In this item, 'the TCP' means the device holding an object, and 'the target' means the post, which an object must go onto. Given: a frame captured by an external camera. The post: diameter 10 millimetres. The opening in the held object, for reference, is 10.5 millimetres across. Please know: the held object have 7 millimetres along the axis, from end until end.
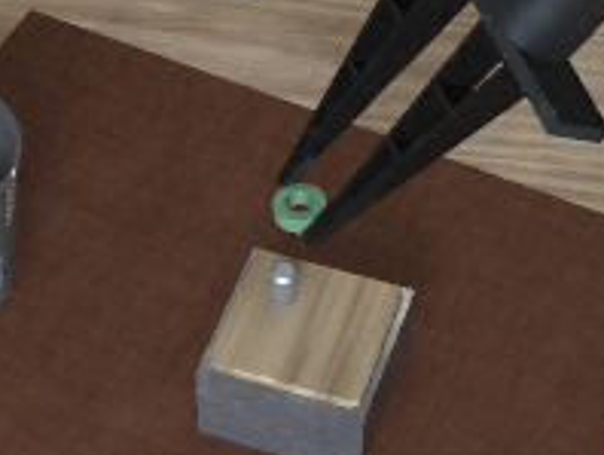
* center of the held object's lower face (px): (299, 215)
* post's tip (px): (284, 270)
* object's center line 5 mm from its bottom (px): (299, 204)
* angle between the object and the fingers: 35.2°
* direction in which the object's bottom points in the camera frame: [0.05, 0.67, 0.74]
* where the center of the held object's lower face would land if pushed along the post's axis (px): (299, 218)
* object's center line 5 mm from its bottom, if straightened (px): (300, 205)
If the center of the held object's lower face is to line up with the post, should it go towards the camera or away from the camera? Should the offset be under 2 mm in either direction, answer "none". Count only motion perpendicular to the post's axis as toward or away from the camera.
towards
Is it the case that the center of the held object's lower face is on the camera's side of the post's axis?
no
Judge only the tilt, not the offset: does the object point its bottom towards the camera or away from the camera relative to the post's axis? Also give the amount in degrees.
towards, 4.2°
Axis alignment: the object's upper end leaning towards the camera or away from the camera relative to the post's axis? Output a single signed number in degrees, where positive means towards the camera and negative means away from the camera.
-4.2
